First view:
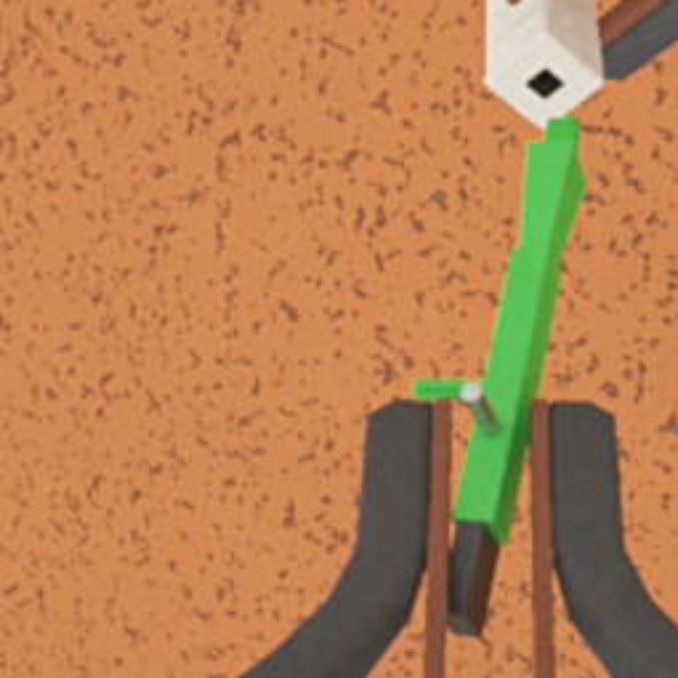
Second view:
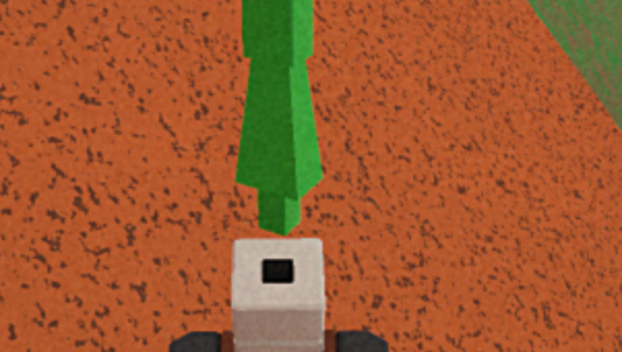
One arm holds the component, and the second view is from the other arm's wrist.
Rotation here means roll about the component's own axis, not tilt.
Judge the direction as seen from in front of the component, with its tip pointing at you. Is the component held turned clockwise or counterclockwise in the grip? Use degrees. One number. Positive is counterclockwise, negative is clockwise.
-15
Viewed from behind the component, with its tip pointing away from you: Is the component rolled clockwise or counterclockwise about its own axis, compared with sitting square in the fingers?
Counterclockwise
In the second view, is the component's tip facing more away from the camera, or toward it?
Away
